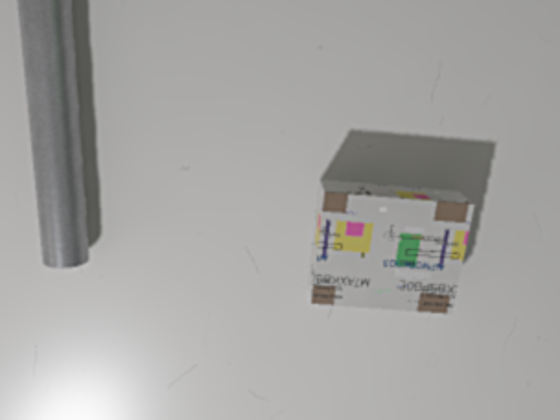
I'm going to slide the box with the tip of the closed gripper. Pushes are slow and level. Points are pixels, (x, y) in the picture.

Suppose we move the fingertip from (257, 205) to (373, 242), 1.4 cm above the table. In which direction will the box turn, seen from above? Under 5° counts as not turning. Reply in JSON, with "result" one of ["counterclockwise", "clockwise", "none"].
{"result": "none"}

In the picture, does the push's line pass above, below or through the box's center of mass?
Through it

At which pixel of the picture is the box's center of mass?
(385, 246)

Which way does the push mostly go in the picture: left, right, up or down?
right
